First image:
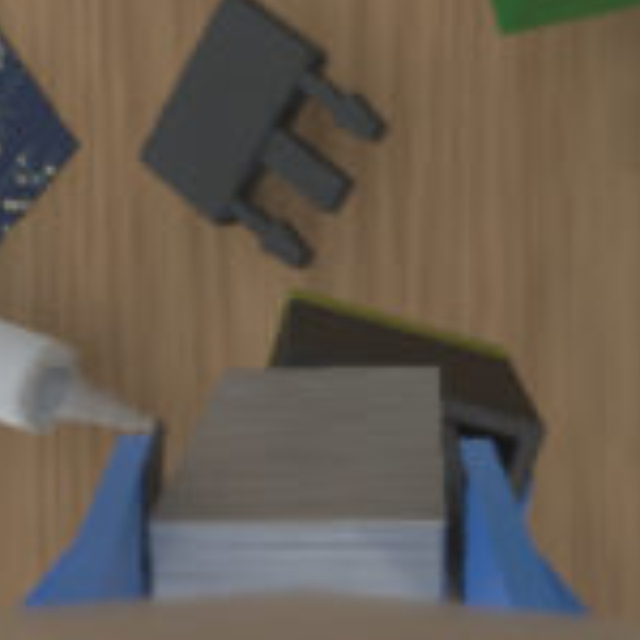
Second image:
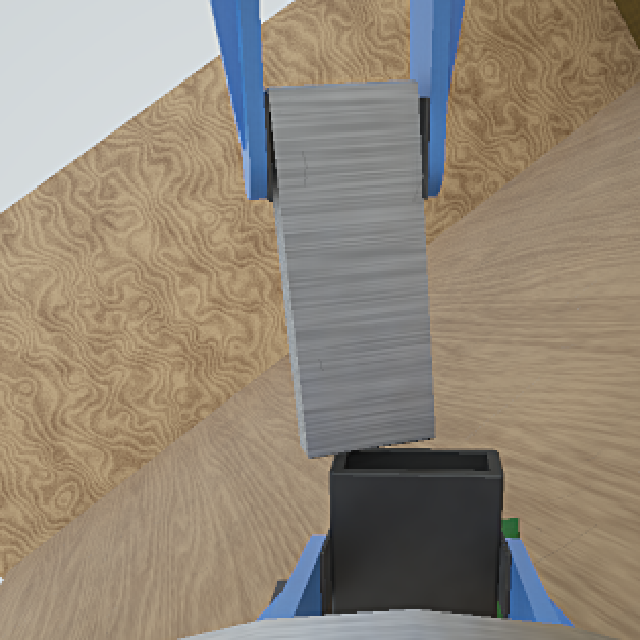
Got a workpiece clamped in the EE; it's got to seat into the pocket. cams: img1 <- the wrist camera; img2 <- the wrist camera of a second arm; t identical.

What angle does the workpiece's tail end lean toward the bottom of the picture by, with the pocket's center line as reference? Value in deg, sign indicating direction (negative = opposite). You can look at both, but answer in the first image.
-1

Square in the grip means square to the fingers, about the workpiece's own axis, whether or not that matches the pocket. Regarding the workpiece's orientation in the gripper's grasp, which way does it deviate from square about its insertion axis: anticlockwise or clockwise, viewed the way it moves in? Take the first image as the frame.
Anticlockwise

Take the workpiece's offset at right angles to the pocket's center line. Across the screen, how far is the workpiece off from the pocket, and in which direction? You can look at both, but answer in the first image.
8 mm to the left

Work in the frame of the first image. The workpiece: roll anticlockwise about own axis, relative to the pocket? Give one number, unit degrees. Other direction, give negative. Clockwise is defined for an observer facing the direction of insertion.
18

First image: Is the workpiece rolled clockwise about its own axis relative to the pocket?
no

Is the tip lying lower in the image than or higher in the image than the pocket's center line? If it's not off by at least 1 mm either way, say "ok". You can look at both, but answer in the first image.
higher

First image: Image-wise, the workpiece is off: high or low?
High

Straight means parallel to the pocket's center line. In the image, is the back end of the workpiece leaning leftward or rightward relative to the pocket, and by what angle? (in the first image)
Leftward, 4°
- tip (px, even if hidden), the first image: (332, 399)
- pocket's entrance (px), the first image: (400, 444)
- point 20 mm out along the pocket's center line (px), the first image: (410, 492)
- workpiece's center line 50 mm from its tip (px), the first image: (306, 519)
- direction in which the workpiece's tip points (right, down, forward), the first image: [0.10, -0.17, 0.98]
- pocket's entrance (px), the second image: (417, 460)
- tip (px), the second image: (367, 443)
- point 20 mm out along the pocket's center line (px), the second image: (418, 359)
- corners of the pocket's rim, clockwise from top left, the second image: (348, 451), (486, 453), (490, 470), (343, 468)
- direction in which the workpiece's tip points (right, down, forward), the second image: [0.06, 0.93, 0.37]
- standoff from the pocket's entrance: 2 mm
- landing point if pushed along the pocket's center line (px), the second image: (368, 453)
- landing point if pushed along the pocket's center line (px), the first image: (332, 394)
